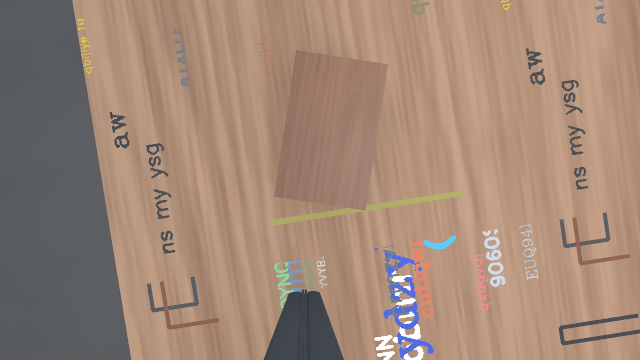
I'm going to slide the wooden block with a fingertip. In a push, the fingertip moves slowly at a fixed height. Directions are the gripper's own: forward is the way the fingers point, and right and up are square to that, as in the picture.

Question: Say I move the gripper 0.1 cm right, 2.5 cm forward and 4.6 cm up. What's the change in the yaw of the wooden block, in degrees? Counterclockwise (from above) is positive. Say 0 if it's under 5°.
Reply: -10
